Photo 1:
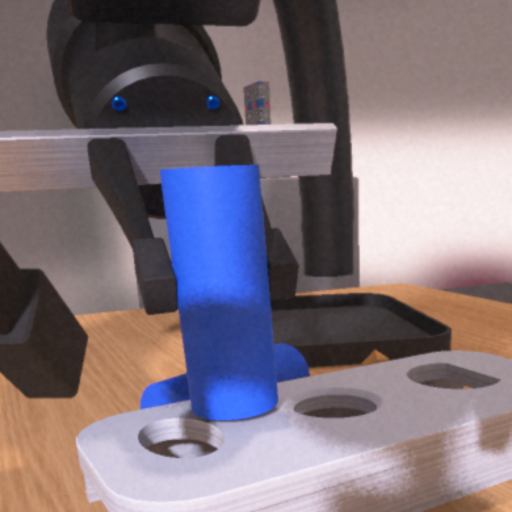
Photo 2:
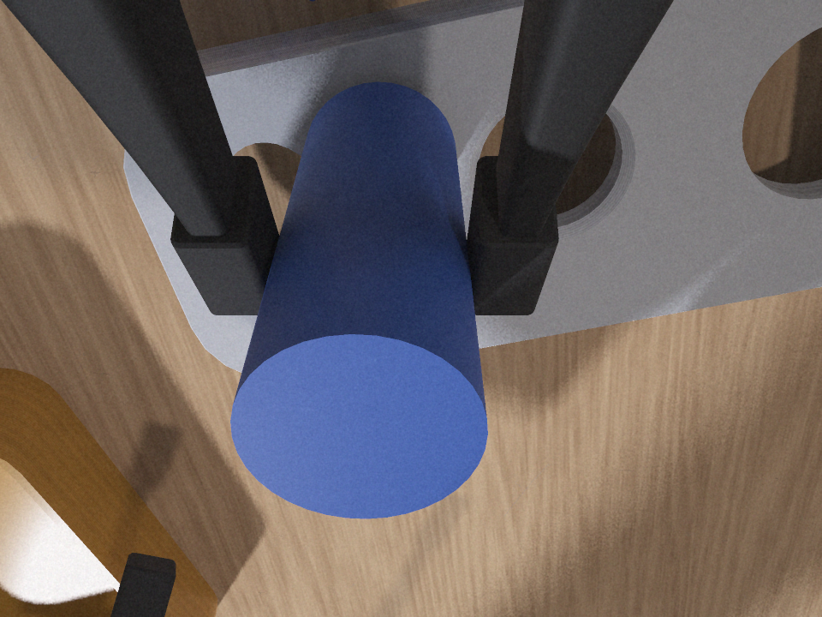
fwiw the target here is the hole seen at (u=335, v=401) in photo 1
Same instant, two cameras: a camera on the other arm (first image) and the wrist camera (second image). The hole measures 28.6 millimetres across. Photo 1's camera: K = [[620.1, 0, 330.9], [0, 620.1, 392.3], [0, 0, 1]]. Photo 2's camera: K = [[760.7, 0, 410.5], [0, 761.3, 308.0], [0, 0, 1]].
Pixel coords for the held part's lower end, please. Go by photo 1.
(235, 403)
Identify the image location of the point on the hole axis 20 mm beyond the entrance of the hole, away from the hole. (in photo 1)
(334, 344)
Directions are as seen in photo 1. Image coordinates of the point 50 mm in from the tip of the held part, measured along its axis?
(218, 248)
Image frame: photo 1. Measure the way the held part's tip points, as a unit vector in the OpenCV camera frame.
[0.05, 0.94, 0.33]
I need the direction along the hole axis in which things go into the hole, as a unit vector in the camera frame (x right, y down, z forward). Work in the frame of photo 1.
[0.02, 0.95, 0.31]
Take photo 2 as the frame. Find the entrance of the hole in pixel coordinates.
(552, 169)
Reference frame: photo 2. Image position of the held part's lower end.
(380, 155)
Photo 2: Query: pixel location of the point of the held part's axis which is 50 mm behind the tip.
(369, 312)
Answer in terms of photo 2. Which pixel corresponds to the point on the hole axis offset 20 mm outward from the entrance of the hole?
(574, 218)
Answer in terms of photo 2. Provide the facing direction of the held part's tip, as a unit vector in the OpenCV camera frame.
[0.00, -0.59, 0.81]
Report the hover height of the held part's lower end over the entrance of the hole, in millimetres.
2.6 mm
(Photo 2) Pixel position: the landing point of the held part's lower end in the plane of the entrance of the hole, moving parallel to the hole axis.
(380, 150)
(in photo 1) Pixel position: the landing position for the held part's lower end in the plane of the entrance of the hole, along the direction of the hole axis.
(235, 411)
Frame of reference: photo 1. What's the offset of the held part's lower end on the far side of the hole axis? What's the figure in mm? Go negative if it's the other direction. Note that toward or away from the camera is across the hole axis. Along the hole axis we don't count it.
-5.4
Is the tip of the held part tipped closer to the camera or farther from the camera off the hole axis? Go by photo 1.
farther
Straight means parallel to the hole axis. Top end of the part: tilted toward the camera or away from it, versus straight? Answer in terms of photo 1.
Toward
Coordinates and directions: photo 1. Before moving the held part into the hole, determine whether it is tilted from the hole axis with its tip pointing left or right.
right
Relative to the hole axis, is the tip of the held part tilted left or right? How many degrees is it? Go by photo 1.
right, 2 degrees
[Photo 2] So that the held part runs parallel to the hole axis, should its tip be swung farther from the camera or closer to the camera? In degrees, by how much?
0 degrees
